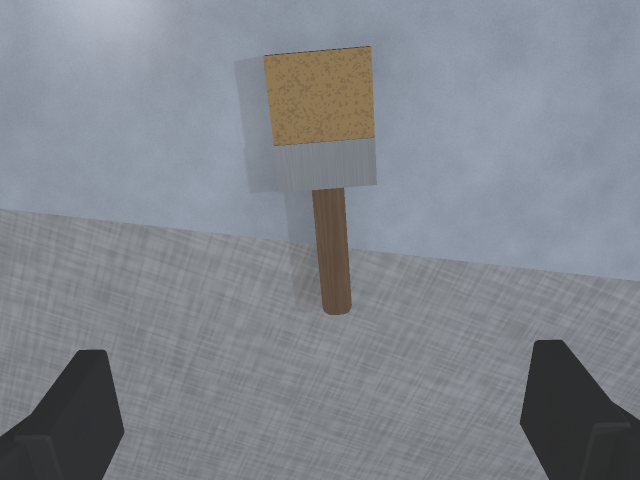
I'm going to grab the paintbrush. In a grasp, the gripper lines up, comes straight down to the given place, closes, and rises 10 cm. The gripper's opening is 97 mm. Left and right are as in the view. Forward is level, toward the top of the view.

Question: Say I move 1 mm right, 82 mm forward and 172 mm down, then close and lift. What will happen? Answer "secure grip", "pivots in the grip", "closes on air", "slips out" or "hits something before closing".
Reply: slips out
